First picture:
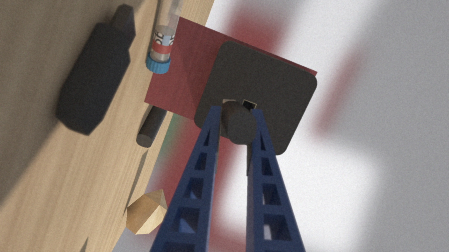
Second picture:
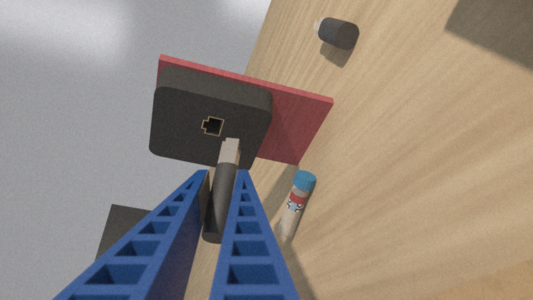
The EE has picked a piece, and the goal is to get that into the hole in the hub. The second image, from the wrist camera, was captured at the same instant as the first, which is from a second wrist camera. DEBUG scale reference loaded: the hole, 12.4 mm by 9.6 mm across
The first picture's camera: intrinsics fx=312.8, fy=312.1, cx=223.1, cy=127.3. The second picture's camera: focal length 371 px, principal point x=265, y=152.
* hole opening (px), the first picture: x=246, y=111
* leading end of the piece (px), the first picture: x=228, y=109
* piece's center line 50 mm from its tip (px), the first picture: x=241, y=128
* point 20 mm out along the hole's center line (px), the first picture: x=248, y=121
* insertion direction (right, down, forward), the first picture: [0.01, -0.31, 0.95]
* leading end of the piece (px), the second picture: x=233, y=144
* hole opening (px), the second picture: x=214, y=126
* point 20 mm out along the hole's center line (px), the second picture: x=209, y=155
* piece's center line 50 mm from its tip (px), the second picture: x=215, y=236
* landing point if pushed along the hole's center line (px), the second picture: x=235, y=130
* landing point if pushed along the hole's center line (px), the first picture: x=228, y=105

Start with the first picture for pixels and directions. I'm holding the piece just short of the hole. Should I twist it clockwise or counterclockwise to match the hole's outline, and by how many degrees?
Clockwise, 17 degrees.

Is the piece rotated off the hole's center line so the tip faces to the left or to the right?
left

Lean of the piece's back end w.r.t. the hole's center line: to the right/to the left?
right

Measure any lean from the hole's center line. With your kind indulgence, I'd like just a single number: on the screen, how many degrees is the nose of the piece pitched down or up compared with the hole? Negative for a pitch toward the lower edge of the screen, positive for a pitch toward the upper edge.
-6°

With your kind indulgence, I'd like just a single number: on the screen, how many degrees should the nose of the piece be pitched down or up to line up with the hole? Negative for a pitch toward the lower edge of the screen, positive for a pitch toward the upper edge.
+6°

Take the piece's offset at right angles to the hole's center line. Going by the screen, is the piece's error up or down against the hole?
The error is up on the screen.

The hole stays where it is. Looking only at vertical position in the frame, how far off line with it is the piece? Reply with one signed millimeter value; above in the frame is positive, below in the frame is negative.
+3.8 mm

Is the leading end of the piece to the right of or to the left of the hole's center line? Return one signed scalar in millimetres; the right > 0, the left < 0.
-10.6

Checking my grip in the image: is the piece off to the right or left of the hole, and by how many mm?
Left, 10.6 mm
